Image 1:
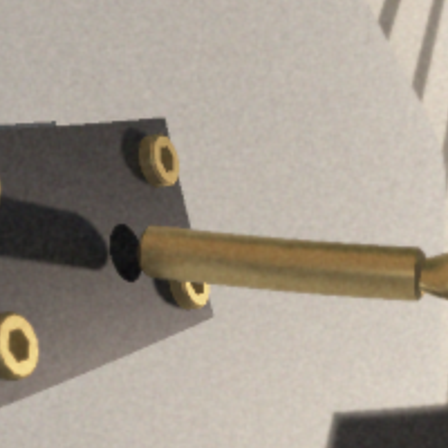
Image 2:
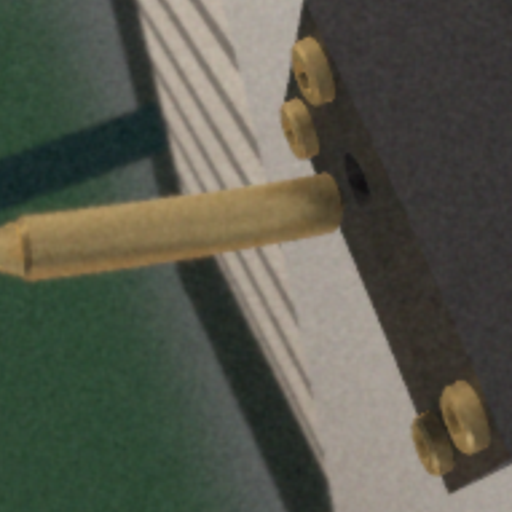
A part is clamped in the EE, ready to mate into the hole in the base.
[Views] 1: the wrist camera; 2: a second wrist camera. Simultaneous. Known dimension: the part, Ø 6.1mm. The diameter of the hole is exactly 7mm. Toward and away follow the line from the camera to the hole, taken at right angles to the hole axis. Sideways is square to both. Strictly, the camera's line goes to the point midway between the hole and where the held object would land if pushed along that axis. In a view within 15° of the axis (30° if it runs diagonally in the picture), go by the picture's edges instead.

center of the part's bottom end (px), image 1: (145, 250)
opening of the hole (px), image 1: (126, 252)
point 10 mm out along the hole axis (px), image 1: (199, 240)
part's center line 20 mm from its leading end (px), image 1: (315, 267)
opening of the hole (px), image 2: (358, 185)
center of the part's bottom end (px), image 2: (333, 202)
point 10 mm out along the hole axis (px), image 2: (266, 224)
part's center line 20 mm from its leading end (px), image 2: (142, 233)
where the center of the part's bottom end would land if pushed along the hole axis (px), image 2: (361, 190)
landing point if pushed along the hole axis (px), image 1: (123, 253)
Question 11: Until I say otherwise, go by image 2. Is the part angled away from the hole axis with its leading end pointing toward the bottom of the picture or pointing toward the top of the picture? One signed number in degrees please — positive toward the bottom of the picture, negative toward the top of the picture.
11.9
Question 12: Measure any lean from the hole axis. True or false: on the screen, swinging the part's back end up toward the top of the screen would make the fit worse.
True
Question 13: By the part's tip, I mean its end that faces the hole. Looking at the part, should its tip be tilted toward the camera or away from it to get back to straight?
toward
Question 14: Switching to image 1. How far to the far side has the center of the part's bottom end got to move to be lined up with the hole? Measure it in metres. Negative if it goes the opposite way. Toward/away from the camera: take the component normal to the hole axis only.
0.0006
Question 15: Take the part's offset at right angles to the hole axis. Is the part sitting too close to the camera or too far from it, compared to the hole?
Too close
